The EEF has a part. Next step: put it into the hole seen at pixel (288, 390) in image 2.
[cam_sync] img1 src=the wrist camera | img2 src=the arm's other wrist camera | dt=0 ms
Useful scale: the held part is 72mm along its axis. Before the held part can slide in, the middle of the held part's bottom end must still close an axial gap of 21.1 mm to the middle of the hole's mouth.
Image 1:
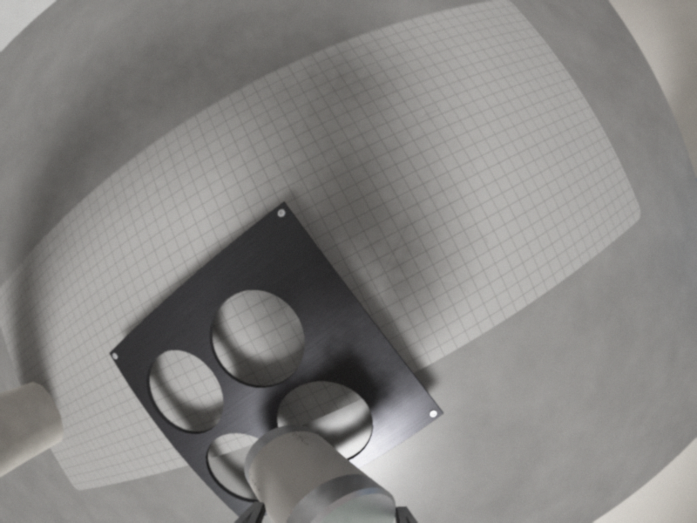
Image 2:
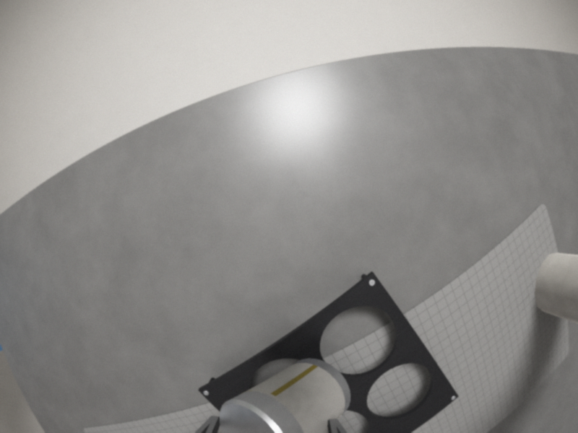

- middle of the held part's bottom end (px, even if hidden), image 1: [284, 460]
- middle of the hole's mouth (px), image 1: [323, 426]
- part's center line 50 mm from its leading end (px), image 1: [327, 508]
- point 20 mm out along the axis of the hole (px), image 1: [321, 440]
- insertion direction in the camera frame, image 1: [0.01, 0.03, 1.00]
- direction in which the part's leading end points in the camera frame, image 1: [-0.56, -0.02, 0.83]
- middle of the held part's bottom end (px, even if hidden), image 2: [318, 389]
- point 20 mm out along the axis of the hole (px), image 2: [287, 404]
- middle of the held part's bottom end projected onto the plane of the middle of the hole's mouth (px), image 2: [316, 374]
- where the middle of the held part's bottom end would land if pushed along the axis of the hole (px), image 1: [290, 444]
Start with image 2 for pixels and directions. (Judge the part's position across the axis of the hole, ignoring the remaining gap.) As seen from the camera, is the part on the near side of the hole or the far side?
near
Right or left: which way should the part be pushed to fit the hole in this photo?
It should be pushed to the left.
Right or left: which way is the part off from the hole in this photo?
It's off to the right.
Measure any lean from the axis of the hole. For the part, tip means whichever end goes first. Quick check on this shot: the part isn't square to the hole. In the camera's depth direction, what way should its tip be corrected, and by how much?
Toward the camera, 5°
